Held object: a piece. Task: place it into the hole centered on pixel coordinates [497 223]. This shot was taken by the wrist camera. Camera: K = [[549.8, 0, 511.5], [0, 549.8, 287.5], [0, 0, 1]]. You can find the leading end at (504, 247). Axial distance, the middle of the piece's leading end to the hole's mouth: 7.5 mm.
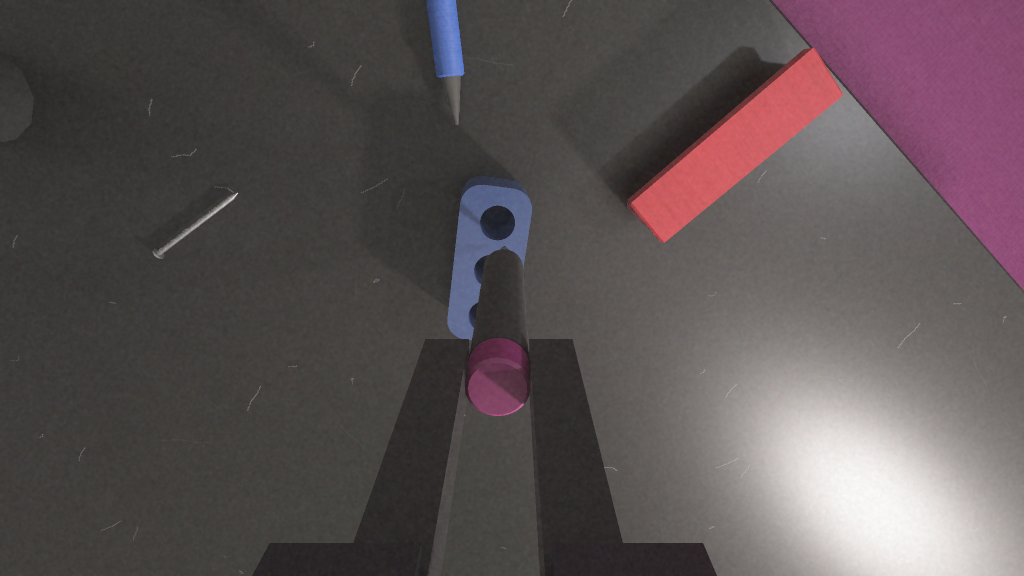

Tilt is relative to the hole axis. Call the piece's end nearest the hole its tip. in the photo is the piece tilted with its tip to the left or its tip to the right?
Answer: right
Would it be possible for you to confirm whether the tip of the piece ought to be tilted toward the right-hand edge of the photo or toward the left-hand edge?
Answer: It ought to be tilted toward the left-hand edge.
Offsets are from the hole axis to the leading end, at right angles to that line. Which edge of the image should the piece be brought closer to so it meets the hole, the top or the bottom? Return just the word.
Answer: top
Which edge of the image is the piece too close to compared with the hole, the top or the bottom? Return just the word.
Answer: bottom
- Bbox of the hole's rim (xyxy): [479, 205, 515, 240]
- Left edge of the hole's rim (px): (479, 223)
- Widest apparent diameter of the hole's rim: 35 px
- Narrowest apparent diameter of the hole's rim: 34 px
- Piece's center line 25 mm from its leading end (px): (503, 261)
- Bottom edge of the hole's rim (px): (497, 240)
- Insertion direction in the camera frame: [-0.06, -0.33, 0.94]
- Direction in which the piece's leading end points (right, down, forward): [0.00, -0.33, 0.94]
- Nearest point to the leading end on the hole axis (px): (498, 226)
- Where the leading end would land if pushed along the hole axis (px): (503, 243)
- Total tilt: 3°
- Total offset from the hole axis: 11.8 mm
